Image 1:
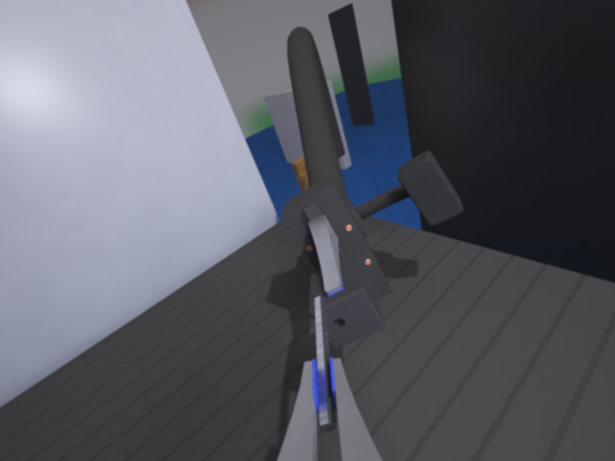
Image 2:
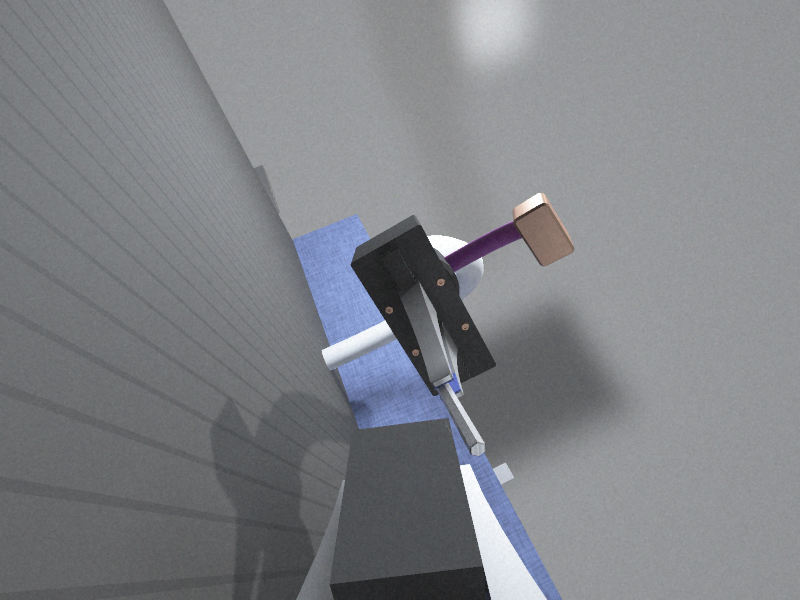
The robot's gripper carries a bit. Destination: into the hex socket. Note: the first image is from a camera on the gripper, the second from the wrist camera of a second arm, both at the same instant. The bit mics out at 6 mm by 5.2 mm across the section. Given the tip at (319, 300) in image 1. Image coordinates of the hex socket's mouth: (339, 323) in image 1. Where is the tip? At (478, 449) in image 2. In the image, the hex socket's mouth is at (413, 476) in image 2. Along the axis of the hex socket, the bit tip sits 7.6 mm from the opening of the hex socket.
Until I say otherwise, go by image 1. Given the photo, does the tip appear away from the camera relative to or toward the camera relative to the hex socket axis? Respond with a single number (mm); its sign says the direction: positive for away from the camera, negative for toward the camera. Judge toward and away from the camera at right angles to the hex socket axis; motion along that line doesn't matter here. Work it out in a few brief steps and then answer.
Image 1: tip at (319, 300), hex socket at (339, 323)
Image 2: tip at (478, 449), hex socket at (413, 476)
Let g be the gap along the axis, d the offset away from image 1's camera, and s the offset to the right in image 1
s ≈ -9.3 mm
In image 1 it looks -11.7 mm out along the axis: 0.61 g + 0.8 d + 0.04 s = -11.7
In image 2 it looks 6.5 mm out along the axis: 0.7 g - 0.35 d + 0.63 s = 6.5
Solving: g = 7.7 mm, d = -20.0 mm
=> -20.0
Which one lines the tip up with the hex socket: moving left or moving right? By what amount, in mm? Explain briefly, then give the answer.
Tip at (319, 300), hex socket at (339, 323)
Gap along the axis ≈ 7.6 mm
Pushed straight in, it lands at (319, 291)
Its miss has a component of 17.5 px left
Scale that way ≈ 1.88 px/mm
Offset = 17.5 / 1.88 = 9.3 mm
=> Right, 9.3 mm
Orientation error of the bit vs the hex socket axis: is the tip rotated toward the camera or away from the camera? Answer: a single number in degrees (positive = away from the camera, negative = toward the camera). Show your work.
Tip at (319, 300)
50 mm back along its center line: (326, 398)
If it were straight, that would be at (320, 383)
The difference has a component of 16.7 px away from the camera
At about 2.24 px/mm, that's 16.7 / 2.24 = 7.5 mm
Its rear end leans asin(7.5 / 50) = 9° that way, so its tip points toward the camera
=> -9
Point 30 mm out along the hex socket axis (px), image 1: (343, 365)
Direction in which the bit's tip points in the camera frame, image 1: [-0.01, -0.47, 0.88]
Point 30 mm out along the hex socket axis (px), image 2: (408, 416)
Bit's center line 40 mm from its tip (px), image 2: (444, 389)
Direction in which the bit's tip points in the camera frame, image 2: [0.16, 0.27, -0.95]
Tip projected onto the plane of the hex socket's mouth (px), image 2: (483, 466)
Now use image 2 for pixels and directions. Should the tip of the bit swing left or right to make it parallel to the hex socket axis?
Left
